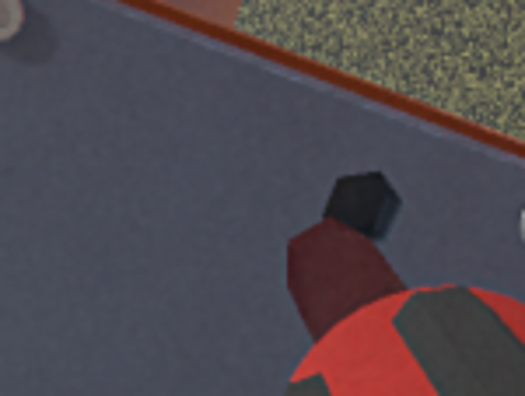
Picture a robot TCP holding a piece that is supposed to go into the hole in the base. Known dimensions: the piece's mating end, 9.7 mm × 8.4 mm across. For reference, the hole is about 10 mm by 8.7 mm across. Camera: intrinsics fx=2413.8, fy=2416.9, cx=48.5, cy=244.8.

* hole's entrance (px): (363, 210)
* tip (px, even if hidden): (328, 262)
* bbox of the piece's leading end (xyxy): [292, 224, 364, 300]
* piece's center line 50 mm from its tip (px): (392, 370)
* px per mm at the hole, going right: 8.6
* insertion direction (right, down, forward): [-0.03, -0.18, 0.98]

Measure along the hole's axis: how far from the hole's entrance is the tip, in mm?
Hard to tell from nearly end-on: about 15 to 45 mm. A look from the side would help.
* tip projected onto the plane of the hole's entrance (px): (283, 201)
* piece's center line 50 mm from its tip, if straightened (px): (415, 380)

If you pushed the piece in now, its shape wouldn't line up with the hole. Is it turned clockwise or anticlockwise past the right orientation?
It's turned anticlockwise past it.

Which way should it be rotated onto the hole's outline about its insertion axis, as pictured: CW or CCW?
CW

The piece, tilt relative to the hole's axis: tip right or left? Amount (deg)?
right, 2 degrees

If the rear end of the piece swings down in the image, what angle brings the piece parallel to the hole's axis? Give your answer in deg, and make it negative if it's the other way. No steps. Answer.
+1
